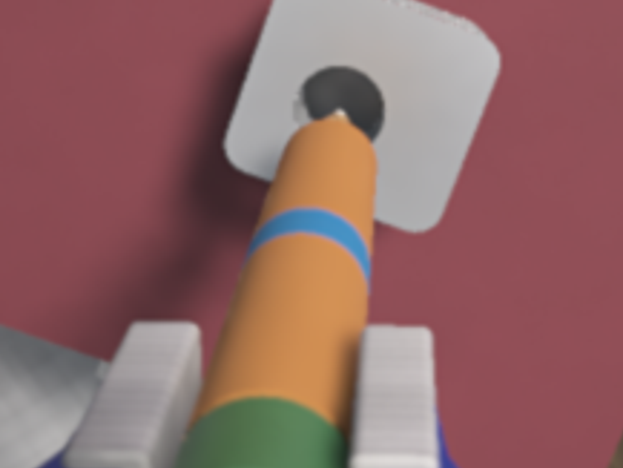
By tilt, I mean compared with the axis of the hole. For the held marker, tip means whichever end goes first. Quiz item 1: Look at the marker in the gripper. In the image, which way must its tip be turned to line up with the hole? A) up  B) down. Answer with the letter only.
B
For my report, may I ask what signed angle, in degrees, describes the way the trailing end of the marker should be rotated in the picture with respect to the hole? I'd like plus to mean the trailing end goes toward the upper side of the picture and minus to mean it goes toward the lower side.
+6°
